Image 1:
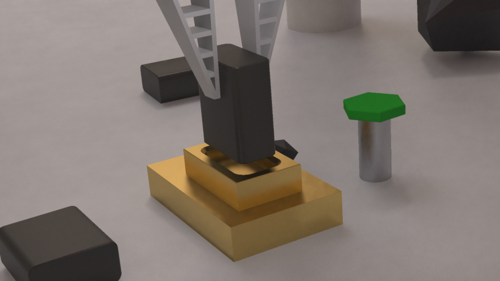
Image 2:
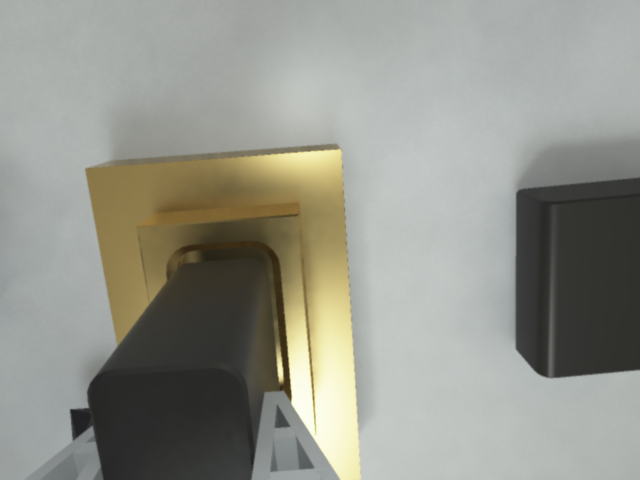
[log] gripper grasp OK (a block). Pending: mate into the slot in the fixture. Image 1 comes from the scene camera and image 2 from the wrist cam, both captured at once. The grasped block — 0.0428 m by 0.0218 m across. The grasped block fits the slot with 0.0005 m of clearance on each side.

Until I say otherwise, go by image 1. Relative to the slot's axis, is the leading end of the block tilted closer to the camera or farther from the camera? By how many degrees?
0°
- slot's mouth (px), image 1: [240, 155]
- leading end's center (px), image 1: [239, 147]
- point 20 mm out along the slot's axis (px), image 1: [237, 119]
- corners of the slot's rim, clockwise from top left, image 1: [201, 149], [238, 139], [280, 163], [241, 174]
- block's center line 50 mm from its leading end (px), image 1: [231, 55]
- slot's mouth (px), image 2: [231, 337]
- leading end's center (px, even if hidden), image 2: [229, 346]
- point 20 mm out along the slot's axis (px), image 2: [218, 379]
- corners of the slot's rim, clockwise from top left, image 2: [172, 254], [269, 247], [286, 413], [196, 420]
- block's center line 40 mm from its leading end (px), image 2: [196, 457]
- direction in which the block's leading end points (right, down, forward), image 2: [-0.02, -0.25, 0.97]
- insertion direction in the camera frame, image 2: [-0.02, -0.25, 0.97]
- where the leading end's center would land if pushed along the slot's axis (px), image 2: [231, 338]
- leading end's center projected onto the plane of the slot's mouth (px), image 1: [239, 155]
